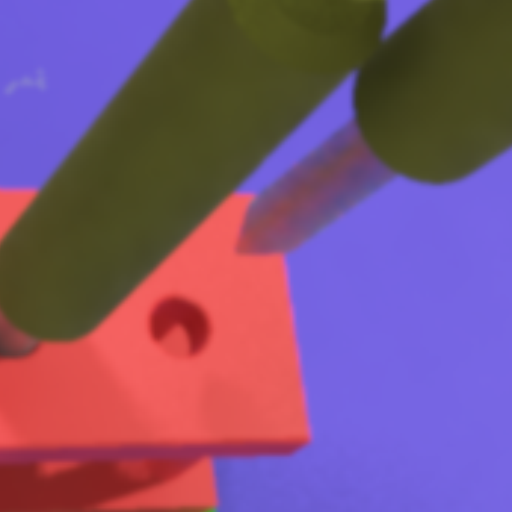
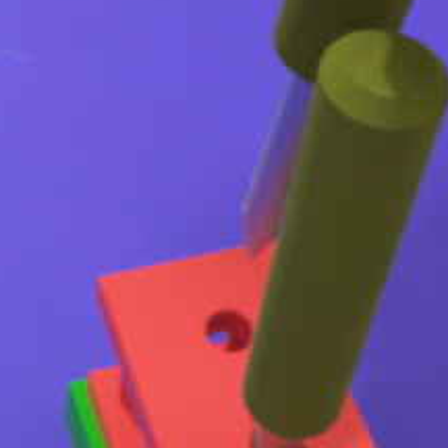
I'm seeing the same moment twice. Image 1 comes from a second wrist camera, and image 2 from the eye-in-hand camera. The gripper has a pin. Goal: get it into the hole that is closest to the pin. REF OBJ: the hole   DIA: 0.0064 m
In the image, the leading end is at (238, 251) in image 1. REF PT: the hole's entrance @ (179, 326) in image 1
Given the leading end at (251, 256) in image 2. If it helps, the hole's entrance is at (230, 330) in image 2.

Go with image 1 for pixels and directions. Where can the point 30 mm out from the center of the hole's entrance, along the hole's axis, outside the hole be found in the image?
(300, 216)

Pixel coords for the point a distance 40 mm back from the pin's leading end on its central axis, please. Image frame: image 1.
(432, 103)

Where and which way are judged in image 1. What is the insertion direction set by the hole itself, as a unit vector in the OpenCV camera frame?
[-0.33, 0.30, 0.89]

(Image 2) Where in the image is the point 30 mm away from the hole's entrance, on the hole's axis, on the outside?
(259, 196)

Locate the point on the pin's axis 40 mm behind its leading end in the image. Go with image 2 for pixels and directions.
(332, 39)

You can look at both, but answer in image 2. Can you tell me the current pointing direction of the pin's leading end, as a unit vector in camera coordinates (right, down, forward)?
[-0.11, 0.64, 0.76]

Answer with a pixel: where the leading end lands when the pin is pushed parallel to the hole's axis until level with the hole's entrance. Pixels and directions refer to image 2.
(231, 342)

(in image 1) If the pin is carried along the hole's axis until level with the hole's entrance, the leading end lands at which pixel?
(162, 322)

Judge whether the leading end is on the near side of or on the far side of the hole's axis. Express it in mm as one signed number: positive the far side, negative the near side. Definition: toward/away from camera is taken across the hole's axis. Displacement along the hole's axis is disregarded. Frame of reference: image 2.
-2

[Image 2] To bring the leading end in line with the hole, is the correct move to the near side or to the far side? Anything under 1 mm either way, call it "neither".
Far side

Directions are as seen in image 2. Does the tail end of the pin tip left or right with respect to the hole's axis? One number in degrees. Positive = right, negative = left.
5

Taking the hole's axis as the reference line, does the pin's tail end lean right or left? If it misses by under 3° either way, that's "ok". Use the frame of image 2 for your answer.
Right
